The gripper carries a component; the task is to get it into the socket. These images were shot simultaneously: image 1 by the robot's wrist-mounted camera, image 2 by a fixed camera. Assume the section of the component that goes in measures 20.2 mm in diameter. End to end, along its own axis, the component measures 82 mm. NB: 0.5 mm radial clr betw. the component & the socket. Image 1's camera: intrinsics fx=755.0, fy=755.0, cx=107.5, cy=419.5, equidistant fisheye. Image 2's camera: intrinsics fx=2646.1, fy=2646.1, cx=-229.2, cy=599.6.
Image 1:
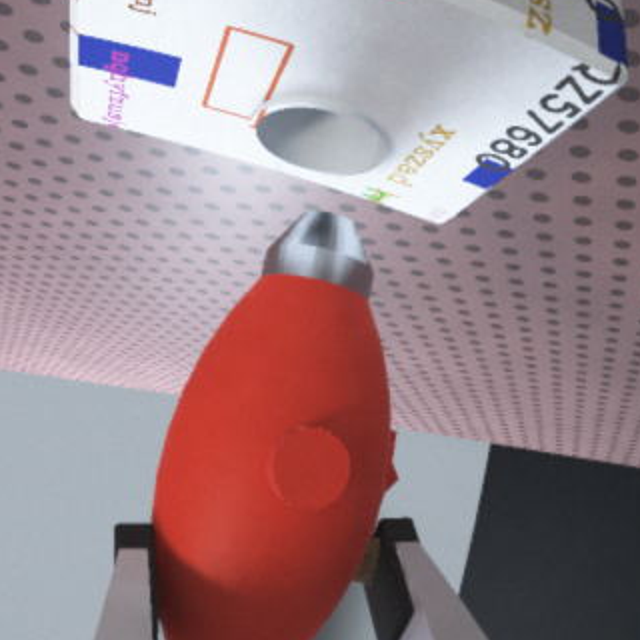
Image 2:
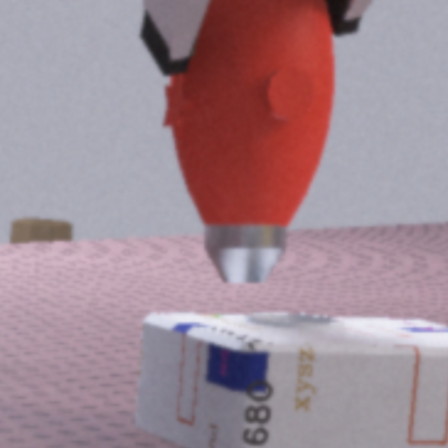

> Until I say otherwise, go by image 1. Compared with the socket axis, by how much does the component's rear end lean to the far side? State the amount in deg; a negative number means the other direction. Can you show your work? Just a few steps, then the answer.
If it were straight, the component would be seen about 65° from end-on
It's seen about 70° from end-on
Its rear end leans 70 - 65 = 5° to the far side, so its leading end points to the near side
So: 5
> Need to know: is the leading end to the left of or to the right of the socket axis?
right
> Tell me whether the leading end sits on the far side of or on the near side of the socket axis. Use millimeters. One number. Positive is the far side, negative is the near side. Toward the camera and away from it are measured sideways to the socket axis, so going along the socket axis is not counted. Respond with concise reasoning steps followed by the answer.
Image 1: leading end at [328, 221], socket at [317, 142]
Image 2: leading end at [243, 283], socket at [296, 318]
Let g be the gap along the axis, d the offset away from image 1's camera, and s the offset to the right in image 1
s ≈ 4.5 mm
In image 1 it looks 14.0 mm out along the axis: 0.86 g + 0.5 d - 0.01 s = 14.0
In image 2 it looks -13.5 mm across the axis (right is positive): -0.62 d - 0.79 s = -13.5
Solving: g = 7.0 mm, d = 16.0 mm
So: 16.0
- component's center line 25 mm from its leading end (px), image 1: [301, 351]
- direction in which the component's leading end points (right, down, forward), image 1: [0.24, -0.97, 0.02]
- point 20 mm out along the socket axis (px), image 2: [303, 235]
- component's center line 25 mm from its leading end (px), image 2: [247, 181]
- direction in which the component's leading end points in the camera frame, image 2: [-0.02, 0.99, 0.13]
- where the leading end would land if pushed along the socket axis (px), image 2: [241, 310]
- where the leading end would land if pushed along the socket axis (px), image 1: [334, 189]
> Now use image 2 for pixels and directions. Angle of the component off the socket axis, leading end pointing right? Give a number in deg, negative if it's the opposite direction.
3
